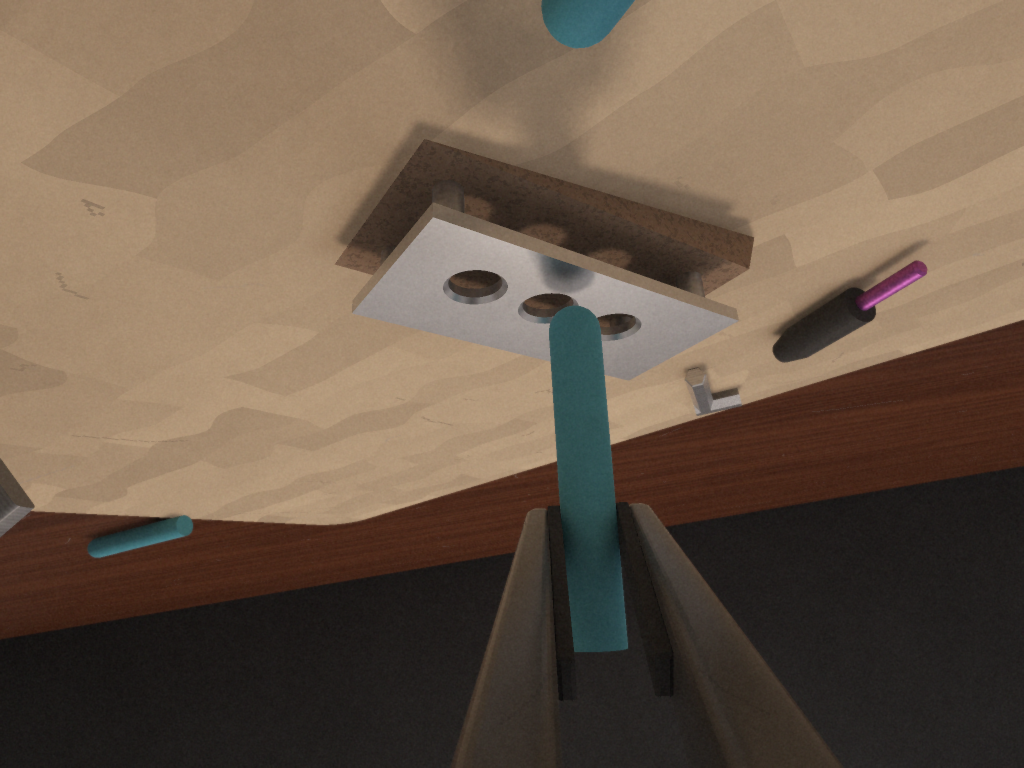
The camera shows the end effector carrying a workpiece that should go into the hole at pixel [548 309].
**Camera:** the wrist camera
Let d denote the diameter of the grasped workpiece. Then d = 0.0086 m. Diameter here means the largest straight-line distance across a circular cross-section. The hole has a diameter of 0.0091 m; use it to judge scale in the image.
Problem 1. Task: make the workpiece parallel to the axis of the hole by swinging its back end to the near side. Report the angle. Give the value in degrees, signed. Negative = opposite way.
7

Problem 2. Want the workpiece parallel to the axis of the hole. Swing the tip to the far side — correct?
yes

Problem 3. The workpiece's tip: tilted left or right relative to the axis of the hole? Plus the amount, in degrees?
1° right

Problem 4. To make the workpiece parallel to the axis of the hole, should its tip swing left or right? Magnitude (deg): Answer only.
1° left

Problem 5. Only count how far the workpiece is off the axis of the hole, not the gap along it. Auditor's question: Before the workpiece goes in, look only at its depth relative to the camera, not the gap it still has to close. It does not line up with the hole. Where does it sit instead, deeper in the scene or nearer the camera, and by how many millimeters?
Nearer the camera, 5.4 mm

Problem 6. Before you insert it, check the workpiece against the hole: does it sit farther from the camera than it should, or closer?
Closer

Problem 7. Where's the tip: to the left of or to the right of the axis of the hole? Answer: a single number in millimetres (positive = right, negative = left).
4.2

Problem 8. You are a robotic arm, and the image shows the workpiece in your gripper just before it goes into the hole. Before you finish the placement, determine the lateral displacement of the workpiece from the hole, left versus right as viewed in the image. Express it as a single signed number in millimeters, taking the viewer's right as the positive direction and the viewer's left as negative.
+4.2 mm
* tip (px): (572, 307)
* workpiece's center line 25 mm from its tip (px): (583, 454)
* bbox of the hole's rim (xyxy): [522, 295, 573, 321]
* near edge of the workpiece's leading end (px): (572, 303)
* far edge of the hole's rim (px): (549, 321)
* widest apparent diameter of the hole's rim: 51 px
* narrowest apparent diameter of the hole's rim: 25 px
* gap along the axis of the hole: 3.3 mm
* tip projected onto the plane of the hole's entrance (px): (571, 291)
